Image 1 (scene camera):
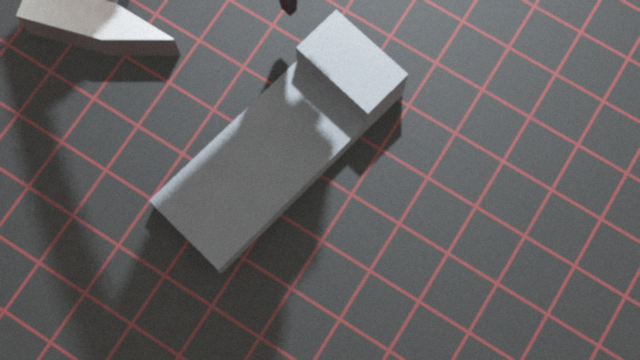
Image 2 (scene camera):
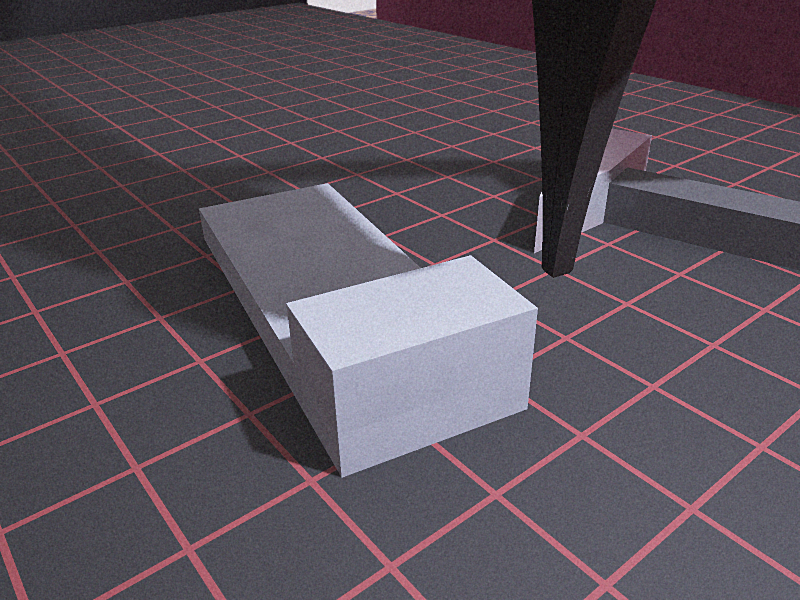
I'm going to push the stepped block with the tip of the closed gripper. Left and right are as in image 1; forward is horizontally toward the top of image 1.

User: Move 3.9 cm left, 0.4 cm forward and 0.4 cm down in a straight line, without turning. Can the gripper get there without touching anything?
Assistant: Yes.
